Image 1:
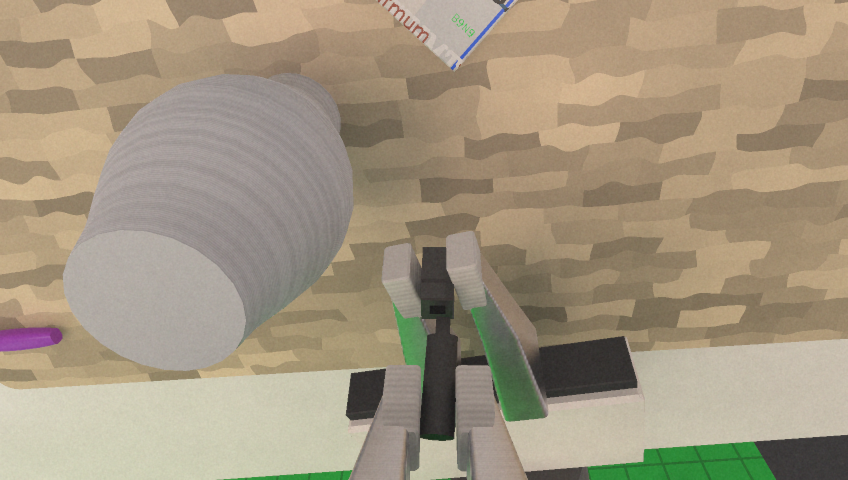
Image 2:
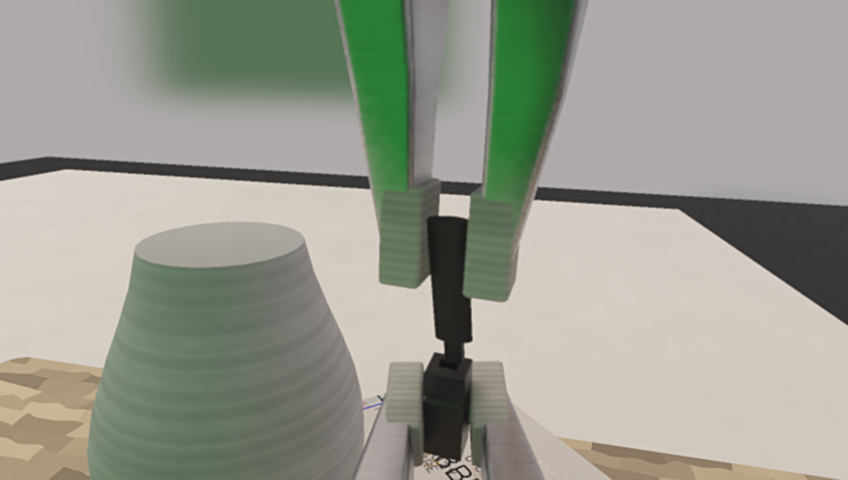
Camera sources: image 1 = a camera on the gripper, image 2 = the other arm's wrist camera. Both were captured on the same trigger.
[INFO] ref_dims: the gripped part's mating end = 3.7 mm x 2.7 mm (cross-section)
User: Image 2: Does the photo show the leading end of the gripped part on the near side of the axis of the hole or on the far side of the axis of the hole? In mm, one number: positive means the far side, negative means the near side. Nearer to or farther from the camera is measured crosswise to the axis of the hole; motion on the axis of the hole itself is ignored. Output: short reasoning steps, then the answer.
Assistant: Image 2: tip at (454, 359), hole at (448, 364)
Image 1: tip at (443, 319), hole at (437, 309)
Let g be the gap along the axis, d the offset away from image 2's camera, and s the offset to the right in image 2
s ≈ 1.3 mm
In image 2 it looks 1.1 mm out along the axis: 0.81 g + 0.58 d = 1.1
In image 1 it looks 2.7 mm out along the axis: 0.71 g - 0.69 d - 0.16 s = 2.7
Solving: g = 2.5 mm, d = -1.6 mm
Final answer: -1.6
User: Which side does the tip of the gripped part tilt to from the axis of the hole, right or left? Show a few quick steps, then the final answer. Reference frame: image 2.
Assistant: Tip at (454, 359)
30 mm back along its center line: (447, 232)
If it were straight, that would be at (460, 226)
The difference has a component of 12.5 px left
At about 5.35 px/mm, that's 12.5 / 5.35 = 2.3 mm
Its rear end leans asin(2.3 / 30) = 4° that way, so its tip points right
Final answer: right
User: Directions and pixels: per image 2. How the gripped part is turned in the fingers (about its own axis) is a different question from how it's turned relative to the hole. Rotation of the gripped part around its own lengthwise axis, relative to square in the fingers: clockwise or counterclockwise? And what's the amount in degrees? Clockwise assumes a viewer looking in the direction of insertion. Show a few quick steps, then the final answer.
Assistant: Across its tip, its midline runs from (446, 358) to (463, 360)
Square in the fingers, that would run from (446, 358) to (463, 360)
So it's rolled about 0°
Final answer: 0 degrees
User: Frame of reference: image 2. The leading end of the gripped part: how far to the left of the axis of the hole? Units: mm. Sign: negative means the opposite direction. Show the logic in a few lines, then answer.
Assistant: Tip at (454, 359), hole at (448, 364)
Gap along the axis ≈ 2.5 mm
Pushed straight in, it lands at (454, 369)
Its miss has a component of 5.9 px right
Scale that way ≈ 4.67 px/mm
Offset = 5.9 / 4.67 = 1.3 mm
Final answer: -1.3
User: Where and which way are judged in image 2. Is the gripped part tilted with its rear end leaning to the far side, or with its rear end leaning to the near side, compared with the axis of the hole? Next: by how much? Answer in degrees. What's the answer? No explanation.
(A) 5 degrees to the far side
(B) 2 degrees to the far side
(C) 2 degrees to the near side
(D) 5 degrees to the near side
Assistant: D
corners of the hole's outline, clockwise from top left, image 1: (429, 305), (445, 305), (445, 313), (429, 313)
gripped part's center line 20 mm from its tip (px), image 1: (439, 386)
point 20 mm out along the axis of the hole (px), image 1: (437, 369)
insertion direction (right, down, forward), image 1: [0.02, -0.61, 0.79]
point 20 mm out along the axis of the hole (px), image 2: (451, 281)
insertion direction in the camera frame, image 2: [-0.01, 0.93, 0.37]
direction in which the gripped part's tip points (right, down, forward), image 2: [0.07, 0.89, 0.45]
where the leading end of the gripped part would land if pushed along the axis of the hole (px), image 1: (443, 313)
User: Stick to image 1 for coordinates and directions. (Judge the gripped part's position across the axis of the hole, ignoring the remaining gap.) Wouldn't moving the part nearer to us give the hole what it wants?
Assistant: Yes
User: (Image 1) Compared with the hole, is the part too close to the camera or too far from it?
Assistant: Too far
